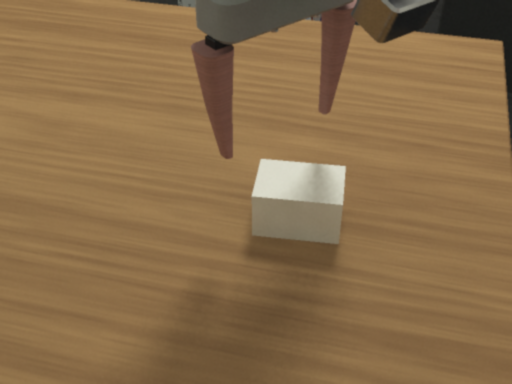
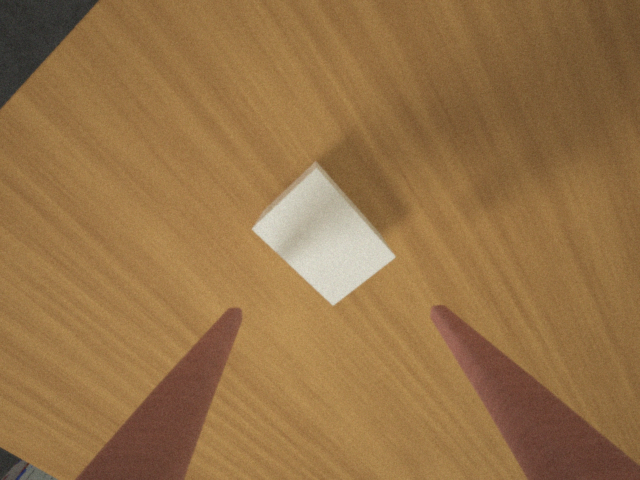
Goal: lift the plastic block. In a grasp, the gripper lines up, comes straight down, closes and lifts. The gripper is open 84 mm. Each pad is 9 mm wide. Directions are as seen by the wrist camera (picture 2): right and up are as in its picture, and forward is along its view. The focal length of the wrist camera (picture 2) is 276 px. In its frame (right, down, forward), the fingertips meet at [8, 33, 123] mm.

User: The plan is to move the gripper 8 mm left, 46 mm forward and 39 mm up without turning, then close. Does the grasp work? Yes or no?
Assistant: Yes

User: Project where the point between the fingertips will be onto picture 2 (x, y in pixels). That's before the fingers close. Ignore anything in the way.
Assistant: [319, 229]

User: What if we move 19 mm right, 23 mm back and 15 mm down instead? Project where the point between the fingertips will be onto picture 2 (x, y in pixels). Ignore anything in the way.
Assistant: [392, 371]

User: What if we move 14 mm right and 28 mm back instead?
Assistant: [384, 335]

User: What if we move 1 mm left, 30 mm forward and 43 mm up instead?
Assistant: [332, 221]

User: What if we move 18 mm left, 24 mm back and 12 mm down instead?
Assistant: [290, 363]

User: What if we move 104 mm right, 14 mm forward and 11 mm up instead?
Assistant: [546, 284]

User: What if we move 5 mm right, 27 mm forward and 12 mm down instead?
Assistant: [342, 322]

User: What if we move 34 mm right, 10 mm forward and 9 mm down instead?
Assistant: [406, 325]

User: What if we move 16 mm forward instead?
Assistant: [335, 304]
